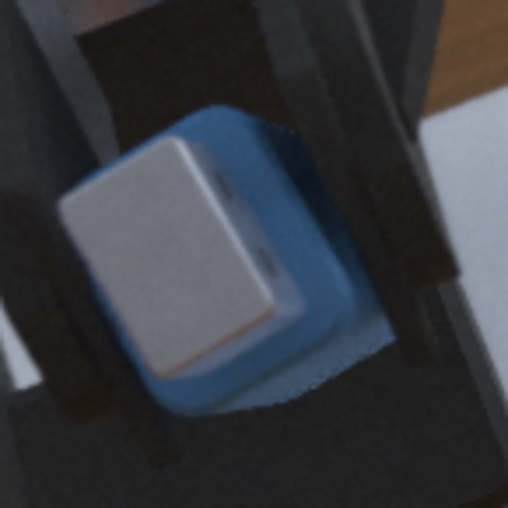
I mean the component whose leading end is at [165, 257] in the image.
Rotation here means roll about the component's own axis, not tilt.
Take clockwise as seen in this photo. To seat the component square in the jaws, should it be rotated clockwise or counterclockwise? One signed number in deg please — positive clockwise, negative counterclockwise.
8.6
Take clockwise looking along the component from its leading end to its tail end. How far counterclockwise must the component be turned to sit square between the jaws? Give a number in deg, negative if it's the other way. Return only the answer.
-8.6
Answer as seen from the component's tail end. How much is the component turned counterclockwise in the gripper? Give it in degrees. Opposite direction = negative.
-8.6
